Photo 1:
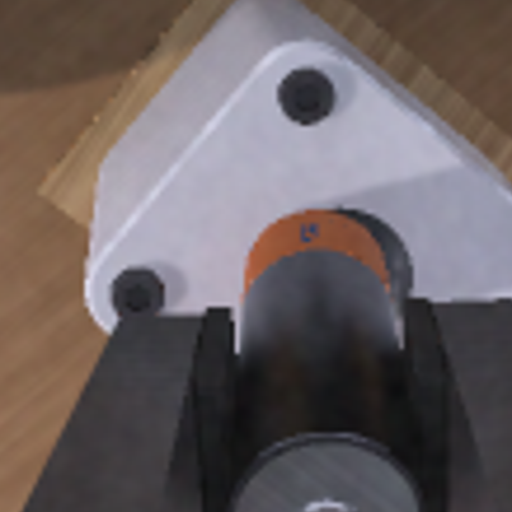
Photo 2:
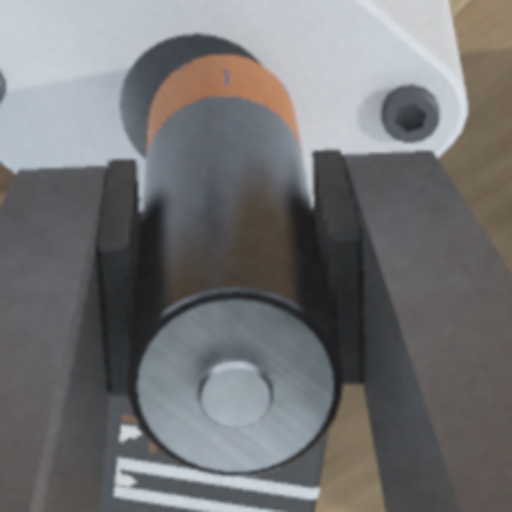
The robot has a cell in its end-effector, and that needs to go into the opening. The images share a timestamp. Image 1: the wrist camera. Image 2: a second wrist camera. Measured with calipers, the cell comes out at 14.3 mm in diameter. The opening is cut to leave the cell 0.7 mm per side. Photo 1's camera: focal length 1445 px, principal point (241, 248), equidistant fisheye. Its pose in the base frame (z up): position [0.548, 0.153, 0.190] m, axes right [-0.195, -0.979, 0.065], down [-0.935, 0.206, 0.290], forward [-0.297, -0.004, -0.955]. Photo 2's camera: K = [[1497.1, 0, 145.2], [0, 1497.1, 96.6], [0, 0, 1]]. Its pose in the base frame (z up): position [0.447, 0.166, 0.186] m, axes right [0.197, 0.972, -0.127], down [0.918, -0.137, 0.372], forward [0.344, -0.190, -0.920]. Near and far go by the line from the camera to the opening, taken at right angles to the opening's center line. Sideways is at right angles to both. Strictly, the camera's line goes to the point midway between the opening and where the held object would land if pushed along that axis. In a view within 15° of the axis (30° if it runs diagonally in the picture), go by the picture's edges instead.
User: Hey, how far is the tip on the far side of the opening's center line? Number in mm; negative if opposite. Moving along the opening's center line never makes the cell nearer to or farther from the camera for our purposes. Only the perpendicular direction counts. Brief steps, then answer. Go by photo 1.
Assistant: Photo 1: tip at (315, 275), opening at (337, 281)
Photo 2: tip at (222, 123), opening at (198, 109)
Let g be the gap along the axis, d the offset away from photo 1's camera, and s the offset to the right in photo 1
s ≈ -1.9 mm
In photo 1 it looks -1.5 mm out along the axis: 0.34 g + 0.94 d + 0.02 s = -1.5
In photo 2 it looks 0.8 mm out along the axis: 0.39 g - 0.77 d + 0.51 s = 0.8
Solving: g = 0.9 mm, d = -1.9 mm
So: -1.9
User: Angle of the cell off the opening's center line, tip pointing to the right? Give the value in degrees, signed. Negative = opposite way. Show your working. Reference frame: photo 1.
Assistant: Tip at (315, 275)
30 mm back along its center line: (321, 402)
If it were straight, that would be at (357, 387)
The difference has a component of 38.8 px to the left
At about 12.22 px/mm, that's 38.8 / 12.22 = 3.2 mm
Its rear end leans asin(3.2 / 30) = 6° that way, so its tip points to the right
So: 6
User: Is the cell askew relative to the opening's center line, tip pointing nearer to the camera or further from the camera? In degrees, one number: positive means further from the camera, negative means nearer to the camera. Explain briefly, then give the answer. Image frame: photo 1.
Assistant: Tip at (315, 275)
30 mm back along its center line: (321, 402)
If it were straight, that would be at (357, 387)
The difference has a component of 2.2 px further from the camera
At about 11.07 px/mm, that's 2.2 / 11.07 = 0.2 mm
Its rear end leans asin(0.2 / 30) = 0° that way
So: 0
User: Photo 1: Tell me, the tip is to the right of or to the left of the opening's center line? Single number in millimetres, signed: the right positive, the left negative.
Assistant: -1.9
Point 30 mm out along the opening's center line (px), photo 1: (384, 393)
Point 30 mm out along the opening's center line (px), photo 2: (163, 252)
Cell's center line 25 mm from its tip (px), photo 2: (227, 229)
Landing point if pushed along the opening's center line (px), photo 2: (223, 119)
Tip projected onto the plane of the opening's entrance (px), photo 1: (314, 272)
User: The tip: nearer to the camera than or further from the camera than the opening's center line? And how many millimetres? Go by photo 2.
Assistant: 0.5 mm further
